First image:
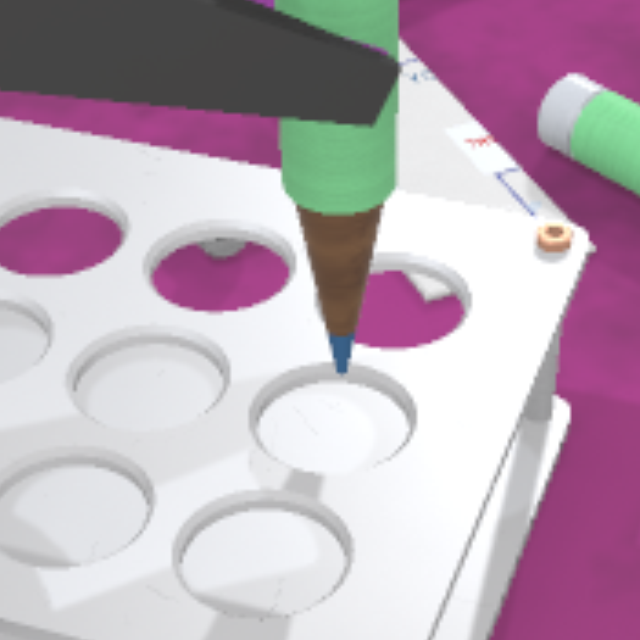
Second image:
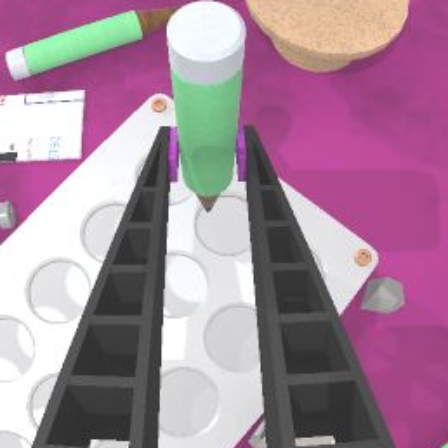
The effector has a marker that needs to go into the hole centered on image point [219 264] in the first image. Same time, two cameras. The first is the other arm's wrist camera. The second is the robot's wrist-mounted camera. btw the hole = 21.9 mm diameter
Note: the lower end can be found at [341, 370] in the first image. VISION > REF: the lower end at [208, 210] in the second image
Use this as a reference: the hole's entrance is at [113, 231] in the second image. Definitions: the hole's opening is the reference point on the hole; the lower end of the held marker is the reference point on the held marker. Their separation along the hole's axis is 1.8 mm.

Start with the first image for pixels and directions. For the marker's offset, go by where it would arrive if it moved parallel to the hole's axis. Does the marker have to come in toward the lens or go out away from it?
out

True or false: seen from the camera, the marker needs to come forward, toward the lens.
False

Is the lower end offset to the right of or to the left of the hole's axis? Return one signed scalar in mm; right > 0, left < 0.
17.6

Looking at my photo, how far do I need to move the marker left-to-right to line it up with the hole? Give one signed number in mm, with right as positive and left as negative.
-17.6 mm
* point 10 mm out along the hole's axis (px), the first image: [215, 210]
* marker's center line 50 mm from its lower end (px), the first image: [337, 59]
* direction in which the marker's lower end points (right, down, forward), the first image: [0.01, 0.69, 0.72]
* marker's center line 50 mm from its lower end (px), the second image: [207, 145]
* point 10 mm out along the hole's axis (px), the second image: [108, 222]
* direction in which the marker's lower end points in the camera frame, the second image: [-0.02, 0.45, 0.90]
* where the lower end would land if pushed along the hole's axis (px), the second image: [208, 212]
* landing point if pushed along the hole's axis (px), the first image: [341, 380]
